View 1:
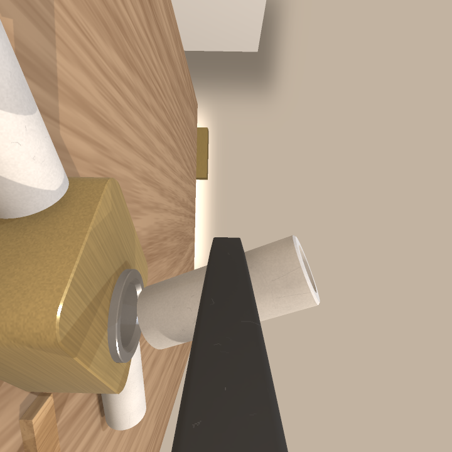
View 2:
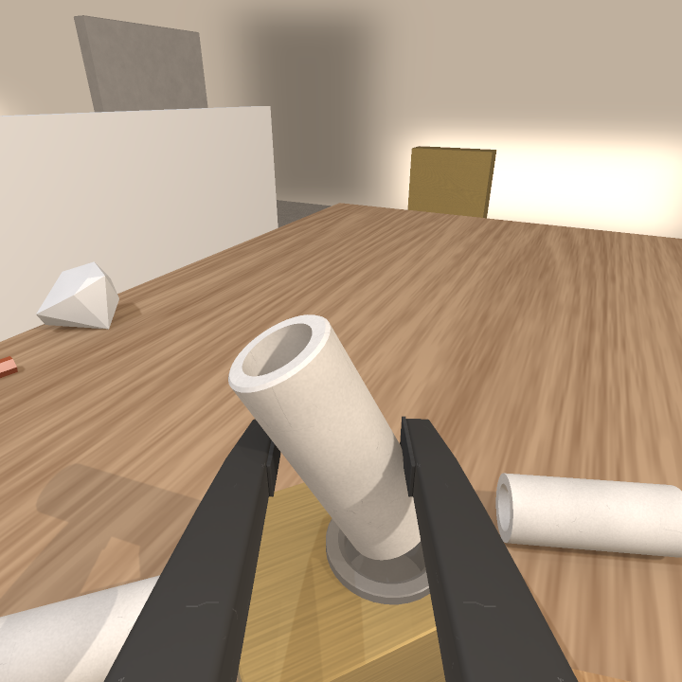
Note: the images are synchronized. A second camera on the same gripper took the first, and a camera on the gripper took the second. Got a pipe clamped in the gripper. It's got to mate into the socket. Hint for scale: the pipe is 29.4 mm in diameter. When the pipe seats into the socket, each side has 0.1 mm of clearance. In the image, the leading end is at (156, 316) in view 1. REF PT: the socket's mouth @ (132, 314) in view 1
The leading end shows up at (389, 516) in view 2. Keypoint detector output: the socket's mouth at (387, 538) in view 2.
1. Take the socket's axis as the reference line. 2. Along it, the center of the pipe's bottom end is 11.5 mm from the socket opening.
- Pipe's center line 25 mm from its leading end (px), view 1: (203, 301)
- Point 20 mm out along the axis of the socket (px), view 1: (175, 315)
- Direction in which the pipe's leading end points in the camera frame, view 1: [-0.90, 0.34, 0.27]
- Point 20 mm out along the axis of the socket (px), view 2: (390, 495)
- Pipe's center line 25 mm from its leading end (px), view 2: (357, 468)
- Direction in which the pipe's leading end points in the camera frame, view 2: [0.44, 0.76, 0.48]
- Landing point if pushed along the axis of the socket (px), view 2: (387, 540)
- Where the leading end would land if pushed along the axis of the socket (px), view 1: (132, 315)

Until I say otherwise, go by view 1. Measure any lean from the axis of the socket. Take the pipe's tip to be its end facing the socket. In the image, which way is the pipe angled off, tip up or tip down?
Tip down

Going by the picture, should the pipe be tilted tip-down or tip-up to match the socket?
tip-up

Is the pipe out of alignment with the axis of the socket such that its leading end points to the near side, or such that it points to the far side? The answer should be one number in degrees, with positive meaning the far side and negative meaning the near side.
21.3

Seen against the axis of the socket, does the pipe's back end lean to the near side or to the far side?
Near side

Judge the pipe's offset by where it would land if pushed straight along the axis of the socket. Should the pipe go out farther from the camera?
Yes

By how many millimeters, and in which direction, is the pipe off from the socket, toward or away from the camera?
1 mm toward the camera

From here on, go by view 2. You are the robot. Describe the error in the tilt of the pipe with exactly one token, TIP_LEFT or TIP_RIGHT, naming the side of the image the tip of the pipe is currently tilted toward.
TIP_RIGHT

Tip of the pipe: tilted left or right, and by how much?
Right by 25.2°
